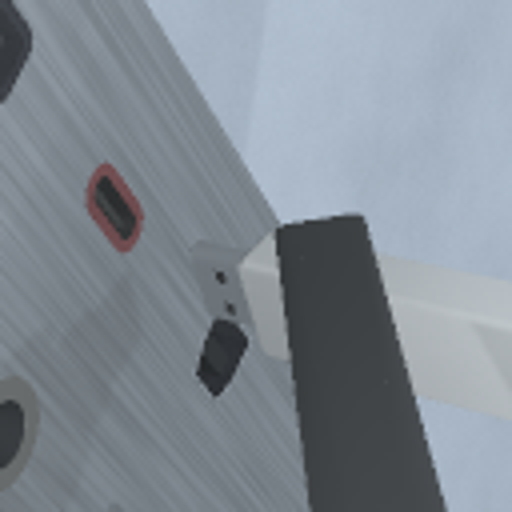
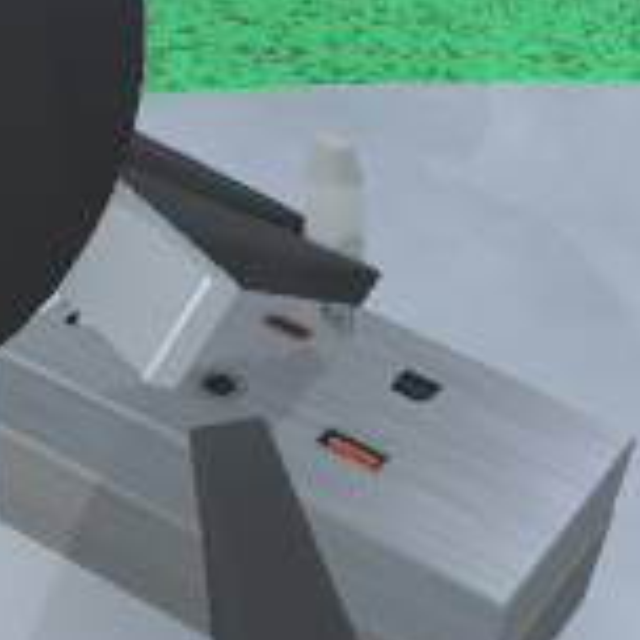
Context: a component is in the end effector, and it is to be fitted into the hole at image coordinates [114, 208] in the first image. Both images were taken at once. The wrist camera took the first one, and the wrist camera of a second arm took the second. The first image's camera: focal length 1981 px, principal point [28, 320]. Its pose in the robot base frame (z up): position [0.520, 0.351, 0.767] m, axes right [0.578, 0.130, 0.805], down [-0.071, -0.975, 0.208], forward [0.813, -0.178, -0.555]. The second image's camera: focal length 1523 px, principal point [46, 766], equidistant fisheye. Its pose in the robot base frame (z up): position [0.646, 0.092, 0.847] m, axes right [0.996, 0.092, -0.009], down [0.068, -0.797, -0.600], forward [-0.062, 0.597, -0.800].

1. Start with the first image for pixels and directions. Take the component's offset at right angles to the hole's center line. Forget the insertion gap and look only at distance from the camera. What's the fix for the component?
Move it toward the camera.
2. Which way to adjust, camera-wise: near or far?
Near.
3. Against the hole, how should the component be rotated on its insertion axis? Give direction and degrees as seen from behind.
Anticlockwise 21°
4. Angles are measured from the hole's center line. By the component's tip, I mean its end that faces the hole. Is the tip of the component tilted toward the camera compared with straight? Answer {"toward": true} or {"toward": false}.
{"toward": false}
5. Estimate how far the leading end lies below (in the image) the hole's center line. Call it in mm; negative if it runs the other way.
4.4
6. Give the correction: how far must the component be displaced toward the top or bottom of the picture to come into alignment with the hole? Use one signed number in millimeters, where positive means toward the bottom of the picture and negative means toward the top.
-4.4 mm
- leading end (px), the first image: [204, 278]
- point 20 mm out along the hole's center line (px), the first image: [313, 251]
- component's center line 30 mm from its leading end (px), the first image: [492, 347]
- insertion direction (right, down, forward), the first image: [-0.81, -0.21, 0.55]
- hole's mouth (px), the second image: [287, 326]
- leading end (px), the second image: [337, 326]
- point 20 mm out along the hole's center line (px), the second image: [297, 240]
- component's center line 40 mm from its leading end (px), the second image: [332, 139]
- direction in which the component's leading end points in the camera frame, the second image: [0.14, 0.61, 0.78]
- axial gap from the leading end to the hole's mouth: 5.2 mm
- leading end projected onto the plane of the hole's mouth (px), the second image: [333, 348]
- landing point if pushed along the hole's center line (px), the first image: [157, 267]
